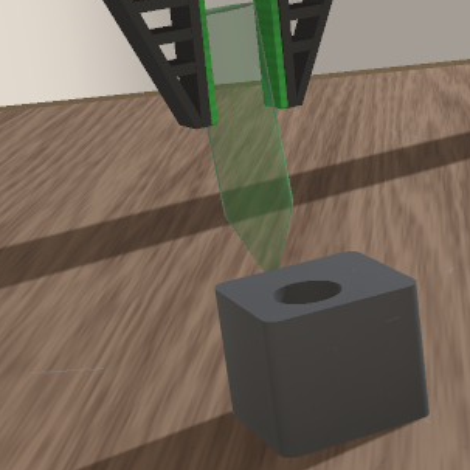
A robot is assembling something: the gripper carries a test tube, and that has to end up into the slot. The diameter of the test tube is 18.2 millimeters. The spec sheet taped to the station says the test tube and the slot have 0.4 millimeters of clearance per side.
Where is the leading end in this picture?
[271, 268]
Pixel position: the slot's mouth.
[306, 292]
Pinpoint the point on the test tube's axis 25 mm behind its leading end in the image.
[252, 177]
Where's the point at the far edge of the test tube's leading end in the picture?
[270, 266]
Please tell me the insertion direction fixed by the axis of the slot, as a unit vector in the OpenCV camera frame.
[0.11, 0.95, 0.30]
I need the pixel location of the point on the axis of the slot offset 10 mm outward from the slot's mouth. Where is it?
[302, 256]
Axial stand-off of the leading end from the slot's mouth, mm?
9.6 mm
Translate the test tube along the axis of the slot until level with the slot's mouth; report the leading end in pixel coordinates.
[275, 302]
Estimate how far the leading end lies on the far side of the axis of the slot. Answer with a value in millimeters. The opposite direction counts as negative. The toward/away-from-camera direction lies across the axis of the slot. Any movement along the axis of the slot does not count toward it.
-5.4
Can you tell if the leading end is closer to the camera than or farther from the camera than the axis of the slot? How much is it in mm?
5.4 mm closer
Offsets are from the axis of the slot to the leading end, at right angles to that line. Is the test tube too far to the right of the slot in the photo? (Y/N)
N
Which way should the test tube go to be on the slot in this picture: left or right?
right
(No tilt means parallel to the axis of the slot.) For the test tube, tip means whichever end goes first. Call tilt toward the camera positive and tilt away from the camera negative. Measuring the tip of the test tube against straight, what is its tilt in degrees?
+2°
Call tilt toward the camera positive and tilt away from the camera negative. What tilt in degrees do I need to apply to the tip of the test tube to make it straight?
-2°
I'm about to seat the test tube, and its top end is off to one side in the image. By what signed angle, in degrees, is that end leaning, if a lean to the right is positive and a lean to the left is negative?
-4°
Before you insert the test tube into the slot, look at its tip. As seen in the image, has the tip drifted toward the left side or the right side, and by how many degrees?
The right side, 4 degrees
